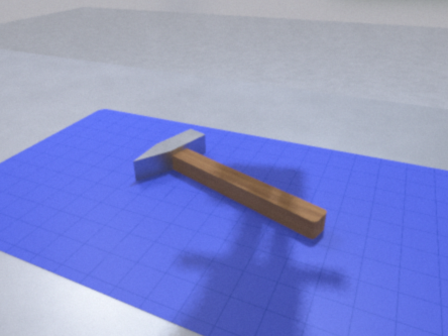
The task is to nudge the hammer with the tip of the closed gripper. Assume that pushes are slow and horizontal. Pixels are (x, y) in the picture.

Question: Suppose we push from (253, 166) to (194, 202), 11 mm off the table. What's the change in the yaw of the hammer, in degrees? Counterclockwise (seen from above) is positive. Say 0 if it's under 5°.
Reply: -43
